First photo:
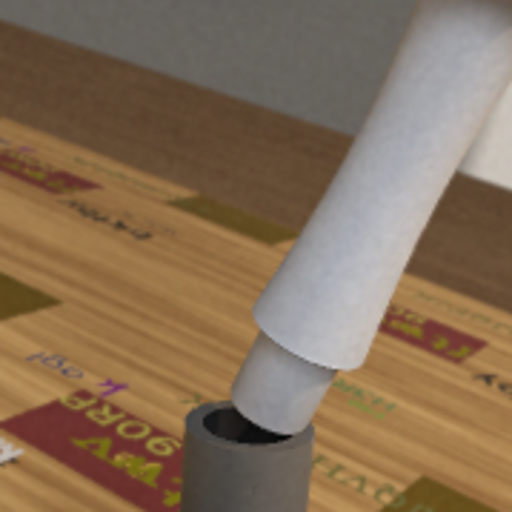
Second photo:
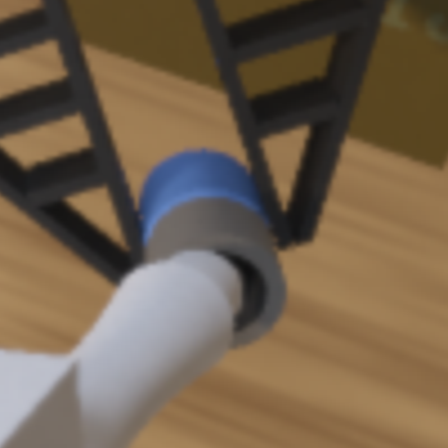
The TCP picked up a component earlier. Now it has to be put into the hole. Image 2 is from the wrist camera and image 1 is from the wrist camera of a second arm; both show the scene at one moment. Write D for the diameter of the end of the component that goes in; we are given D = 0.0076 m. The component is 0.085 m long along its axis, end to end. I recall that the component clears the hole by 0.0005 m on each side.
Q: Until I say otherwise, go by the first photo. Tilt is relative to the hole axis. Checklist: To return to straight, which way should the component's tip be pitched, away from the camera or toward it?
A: The tip should be pitched 7° toward the camera.

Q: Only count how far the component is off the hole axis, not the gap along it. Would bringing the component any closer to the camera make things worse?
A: Yes

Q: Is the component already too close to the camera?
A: Yes

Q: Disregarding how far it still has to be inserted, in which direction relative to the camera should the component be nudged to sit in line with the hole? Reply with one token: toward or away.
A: away

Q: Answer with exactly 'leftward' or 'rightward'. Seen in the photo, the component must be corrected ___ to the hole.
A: leftward

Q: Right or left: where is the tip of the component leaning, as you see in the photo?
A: left
